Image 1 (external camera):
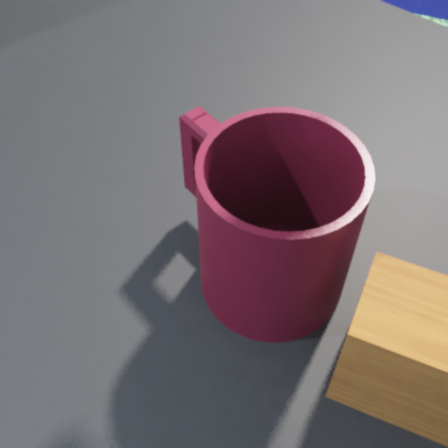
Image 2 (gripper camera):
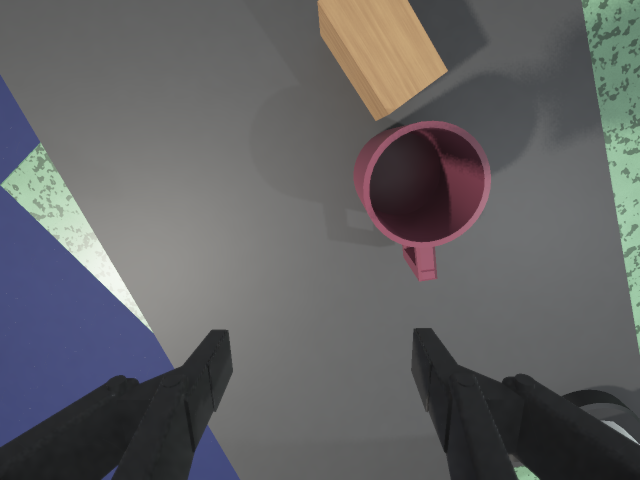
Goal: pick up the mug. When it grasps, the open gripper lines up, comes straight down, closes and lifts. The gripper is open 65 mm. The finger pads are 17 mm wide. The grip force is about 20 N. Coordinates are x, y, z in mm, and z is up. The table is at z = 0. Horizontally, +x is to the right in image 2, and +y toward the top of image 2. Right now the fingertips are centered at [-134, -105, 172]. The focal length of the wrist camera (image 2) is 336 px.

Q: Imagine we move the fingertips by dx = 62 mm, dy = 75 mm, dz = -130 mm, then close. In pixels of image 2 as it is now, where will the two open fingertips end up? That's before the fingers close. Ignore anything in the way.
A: [369, 139] and [468, 136]

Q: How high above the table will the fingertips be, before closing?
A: 43 mm

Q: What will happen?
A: A finger hits the mug on the way in.

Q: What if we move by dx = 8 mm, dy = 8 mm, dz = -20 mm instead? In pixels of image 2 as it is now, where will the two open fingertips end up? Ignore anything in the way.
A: [262, 306] and [421, 304]

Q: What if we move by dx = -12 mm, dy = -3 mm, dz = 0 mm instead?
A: [199, 356] and [378, 355]
